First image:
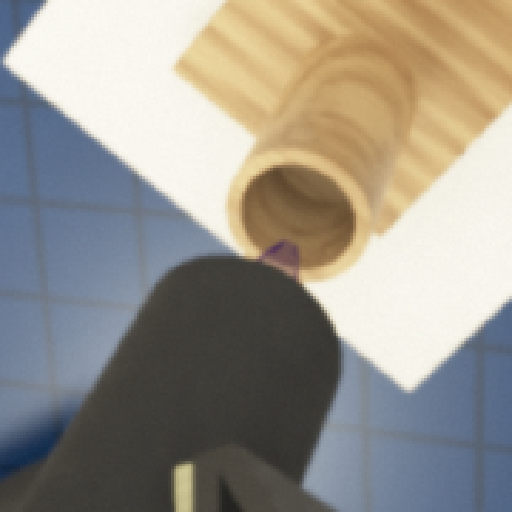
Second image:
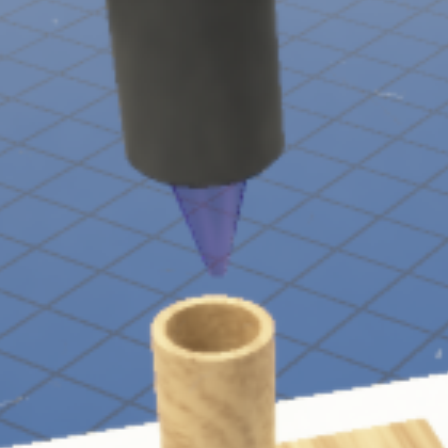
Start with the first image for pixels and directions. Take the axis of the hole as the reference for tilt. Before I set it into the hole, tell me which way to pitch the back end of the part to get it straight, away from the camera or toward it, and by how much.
Toward the camera by 3°
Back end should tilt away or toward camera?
toward
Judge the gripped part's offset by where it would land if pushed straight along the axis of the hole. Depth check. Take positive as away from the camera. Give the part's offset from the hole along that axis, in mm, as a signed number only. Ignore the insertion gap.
-1
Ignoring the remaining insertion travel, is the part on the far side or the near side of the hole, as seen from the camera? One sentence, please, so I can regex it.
It is on the near side.
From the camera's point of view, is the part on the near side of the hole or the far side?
The near side.
